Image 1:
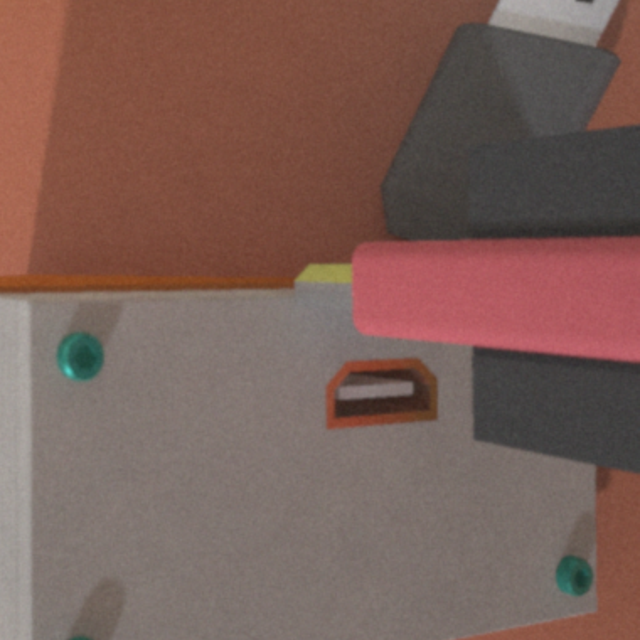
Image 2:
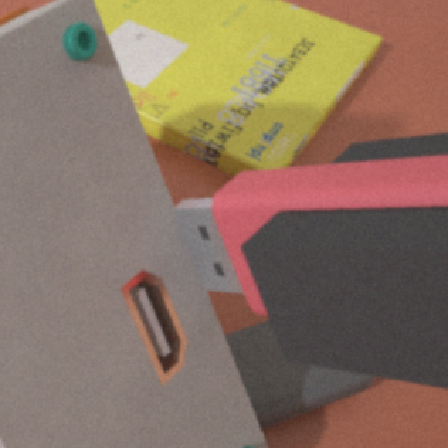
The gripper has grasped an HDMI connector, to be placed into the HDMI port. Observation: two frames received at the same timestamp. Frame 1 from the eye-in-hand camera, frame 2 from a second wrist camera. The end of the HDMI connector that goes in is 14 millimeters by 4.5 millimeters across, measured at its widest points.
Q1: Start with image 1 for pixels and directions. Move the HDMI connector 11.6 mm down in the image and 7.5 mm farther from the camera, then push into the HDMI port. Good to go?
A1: Yes. It's already straight, so go ahead.
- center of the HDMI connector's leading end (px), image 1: [342, 283]
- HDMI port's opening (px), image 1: [383, 392]
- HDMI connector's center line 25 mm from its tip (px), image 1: [607, 293]
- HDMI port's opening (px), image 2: [158, 323]
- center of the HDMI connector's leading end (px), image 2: [197, 242]
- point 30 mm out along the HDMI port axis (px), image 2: [362, 360]
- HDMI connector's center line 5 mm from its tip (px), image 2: [224, 242]
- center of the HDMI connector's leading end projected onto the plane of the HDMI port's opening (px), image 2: [196, 242]
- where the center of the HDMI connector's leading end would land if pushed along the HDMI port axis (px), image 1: [340, 283]
